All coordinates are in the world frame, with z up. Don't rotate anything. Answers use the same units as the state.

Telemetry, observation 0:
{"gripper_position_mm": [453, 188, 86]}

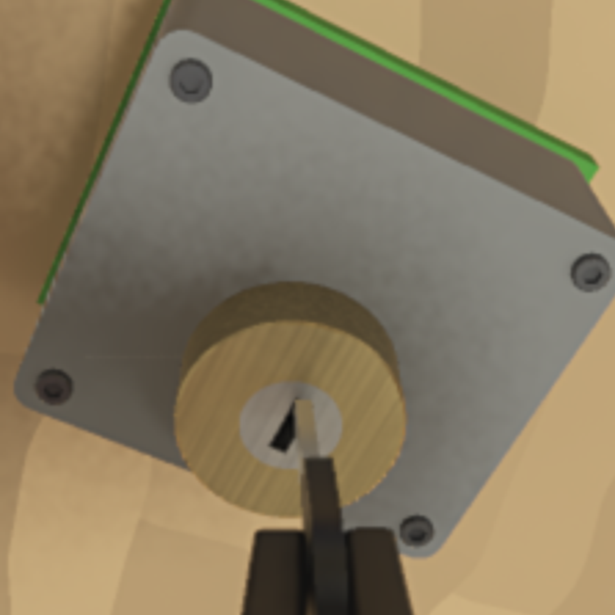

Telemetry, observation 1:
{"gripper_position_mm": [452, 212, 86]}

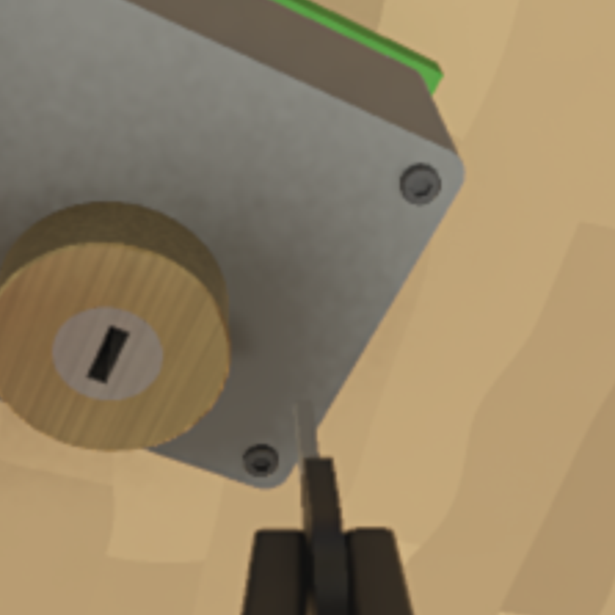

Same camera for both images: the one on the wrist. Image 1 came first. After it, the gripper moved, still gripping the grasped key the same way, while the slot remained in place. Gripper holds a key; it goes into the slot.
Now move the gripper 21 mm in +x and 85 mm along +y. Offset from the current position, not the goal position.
[21, 85, 0]
